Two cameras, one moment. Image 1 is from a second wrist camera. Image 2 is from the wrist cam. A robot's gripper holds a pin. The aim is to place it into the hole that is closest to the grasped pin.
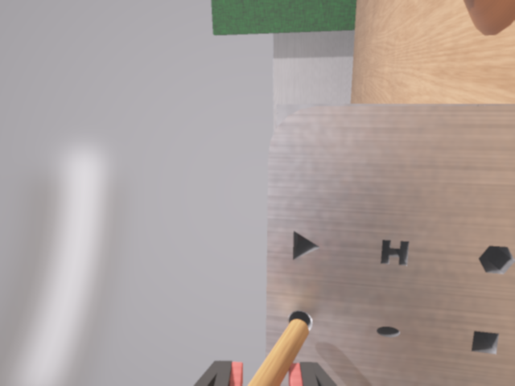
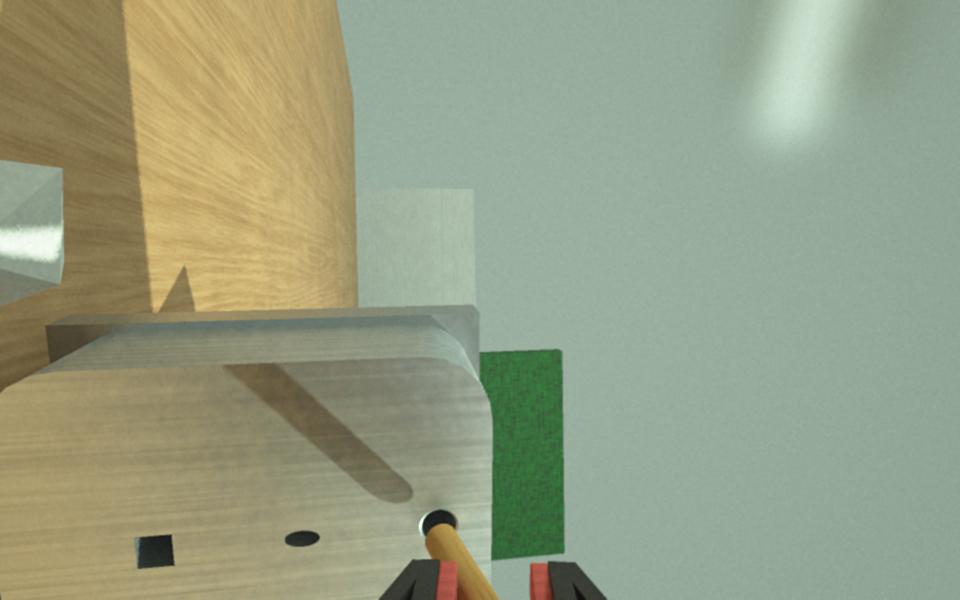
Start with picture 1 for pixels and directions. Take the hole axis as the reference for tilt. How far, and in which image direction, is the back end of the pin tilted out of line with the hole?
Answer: 13.2° to the left

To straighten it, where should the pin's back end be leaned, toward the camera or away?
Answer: It should be leaned toward the camera.

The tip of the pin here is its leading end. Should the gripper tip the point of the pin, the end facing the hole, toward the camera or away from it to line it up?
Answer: Away from it
